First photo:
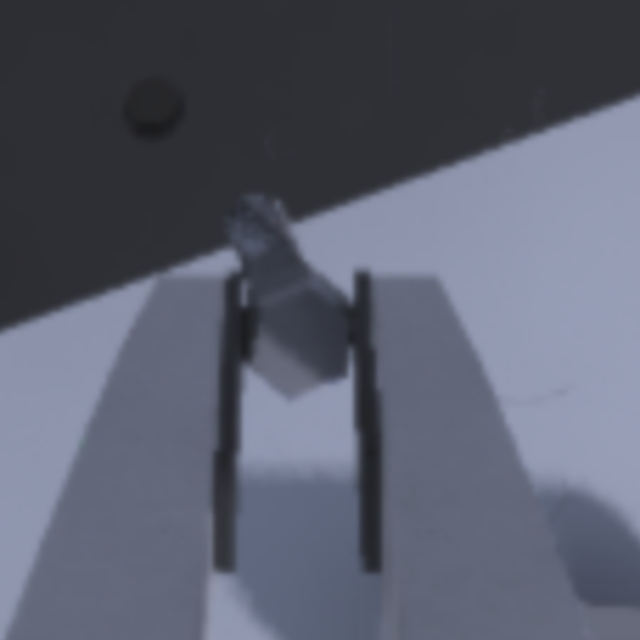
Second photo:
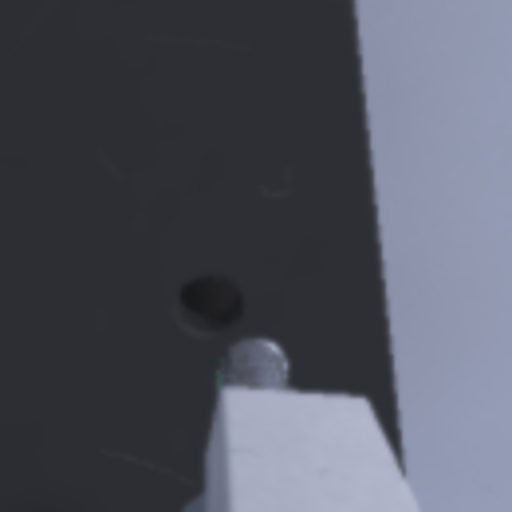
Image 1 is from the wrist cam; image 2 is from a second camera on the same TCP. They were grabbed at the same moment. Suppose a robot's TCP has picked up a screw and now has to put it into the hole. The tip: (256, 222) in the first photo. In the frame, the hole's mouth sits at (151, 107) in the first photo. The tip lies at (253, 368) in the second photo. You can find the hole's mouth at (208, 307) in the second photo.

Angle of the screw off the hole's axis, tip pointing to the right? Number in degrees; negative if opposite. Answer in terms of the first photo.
-5

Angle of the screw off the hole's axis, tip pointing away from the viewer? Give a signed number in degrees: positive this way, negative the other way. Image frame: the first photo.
3

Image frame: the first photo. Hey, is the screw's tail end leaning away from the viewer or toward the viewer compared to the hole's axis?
Toward

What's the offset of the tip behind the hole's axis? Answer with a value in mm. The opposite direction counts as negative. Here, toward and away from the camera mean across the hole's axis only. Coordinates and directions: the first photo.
1.7

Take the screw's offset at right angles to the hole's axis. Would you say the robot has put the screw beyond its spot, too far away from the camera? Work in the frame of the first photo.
Yes

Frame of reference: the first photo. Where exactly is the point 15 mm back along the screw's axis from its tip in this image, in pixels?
(288, 306)

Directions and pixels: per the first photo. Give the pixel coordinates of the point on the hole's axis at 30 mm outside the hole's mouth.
(156, 279)

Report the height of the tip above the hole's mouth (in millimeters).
18.9

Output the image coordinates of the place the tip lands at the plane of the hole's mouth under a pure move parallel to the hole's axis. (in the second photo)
(241, 218)

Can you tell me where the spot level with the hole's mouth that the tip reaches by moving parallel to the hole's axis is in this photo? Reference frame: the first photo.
(242, 120)

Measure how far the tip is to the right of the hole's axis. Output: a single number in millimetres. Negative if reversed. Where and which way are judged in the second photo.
2.6

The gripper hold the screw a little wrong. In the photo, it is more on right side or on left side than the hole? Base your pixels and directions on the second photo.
Right side
